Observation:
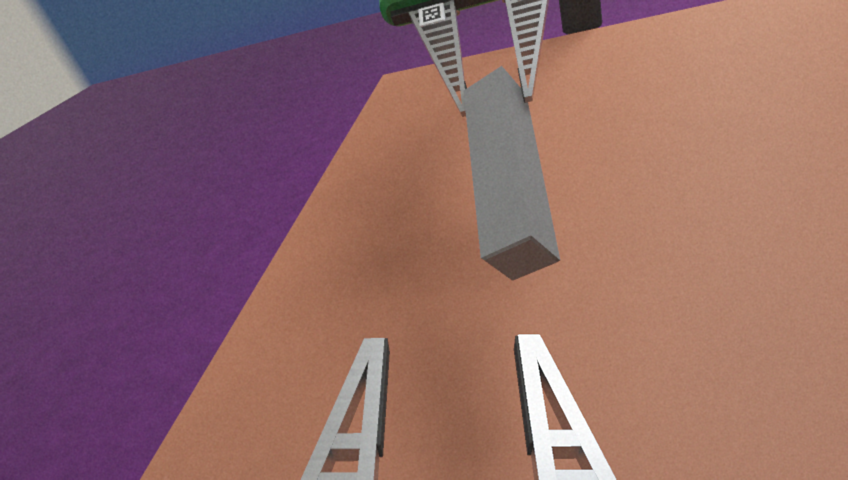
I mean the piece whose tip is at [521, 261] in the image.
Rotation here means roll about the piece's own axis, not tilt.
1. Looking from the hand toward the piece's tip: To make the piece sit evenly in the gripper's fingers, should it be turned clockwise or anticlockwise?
anticlockwise
